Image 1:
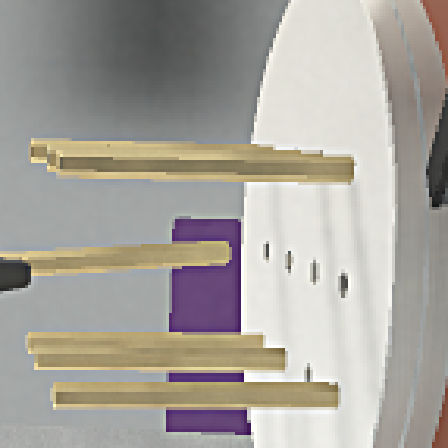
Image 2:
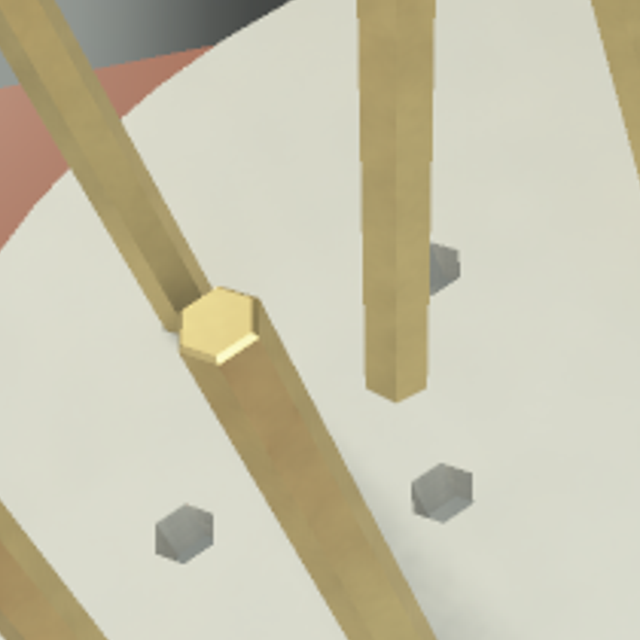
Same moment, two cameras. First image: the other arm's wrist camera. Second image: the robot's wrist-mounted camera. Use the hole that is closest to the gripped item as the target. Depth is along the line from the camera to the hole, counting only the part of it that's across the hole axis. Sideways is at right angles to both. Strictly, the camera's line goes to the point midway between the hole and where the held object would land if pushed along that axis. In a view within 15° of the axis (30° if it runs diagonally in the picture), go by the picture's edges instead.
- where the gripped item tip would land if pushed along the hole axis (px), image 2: (441, 473)
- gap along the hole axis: 12.9 mm
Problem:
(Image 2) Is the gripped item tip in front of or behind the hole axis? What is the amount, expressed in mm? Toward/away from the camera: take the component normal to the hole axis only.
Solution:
behind, 1.5 mm
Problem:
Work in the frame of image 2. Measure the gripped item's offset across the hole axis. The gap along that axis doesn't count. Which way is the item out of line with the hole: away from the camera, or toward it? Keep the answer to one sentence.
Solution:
It is out of line away from the camera.
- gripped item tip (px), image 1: (226, 252)
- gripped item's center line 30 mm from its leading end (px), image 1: (85, 260)
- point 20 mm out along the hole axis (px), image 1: (191, 260)
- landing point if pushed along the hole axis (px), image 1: (289, 253)
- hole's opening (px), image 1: (289, 261)
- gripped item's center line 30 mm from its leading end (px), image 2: (396, 92)
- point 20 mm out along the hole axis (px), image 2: (369, 336)
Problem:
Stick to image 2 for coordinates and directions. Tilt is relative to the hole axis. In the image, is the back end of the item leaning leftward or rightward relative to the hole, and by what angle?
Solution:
Rightward, 13°
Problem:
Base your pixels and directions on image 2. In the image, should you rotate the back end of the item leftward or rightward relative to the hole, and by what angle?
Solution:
Leftward, 13°
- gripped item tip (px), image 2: (396, 375)
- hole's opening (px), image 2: (442, 492)
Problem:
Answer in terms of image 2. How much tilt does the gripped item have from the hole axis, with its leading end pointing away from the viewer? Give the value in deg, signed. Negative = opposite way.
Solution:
+7
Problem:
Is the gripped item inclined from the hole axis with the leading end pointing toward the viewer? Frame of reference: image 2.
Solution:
no
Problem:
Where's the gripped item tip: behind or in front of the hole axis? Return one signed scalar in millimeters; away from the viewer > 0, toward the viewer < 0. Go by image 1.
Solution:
-0.2
